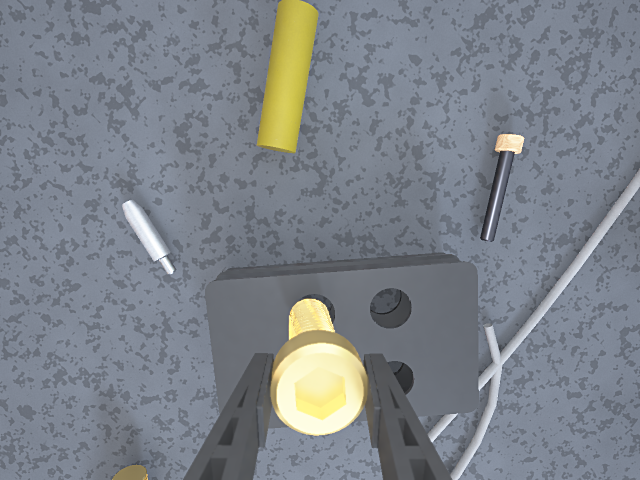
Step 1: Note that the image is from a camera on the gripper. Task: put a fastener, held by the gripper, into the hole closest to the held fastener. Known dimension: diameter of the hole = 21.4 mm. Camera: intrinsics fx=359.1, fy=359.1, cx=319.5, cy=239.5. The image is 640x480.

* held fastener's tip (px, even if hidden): [309, 316]
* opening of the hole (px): [314, 314]
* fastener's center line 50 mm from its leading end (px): [316, 366]
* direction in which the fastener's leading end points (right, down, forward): [-0.08, -0.14, 0.99]
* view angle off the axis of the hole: 20°
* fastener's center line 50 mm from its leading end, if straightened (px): [307, 366]
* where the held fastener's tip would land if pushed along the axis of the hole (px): [309, 314]
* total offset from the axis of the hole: 0.0026 m
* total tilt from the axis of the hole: 3°
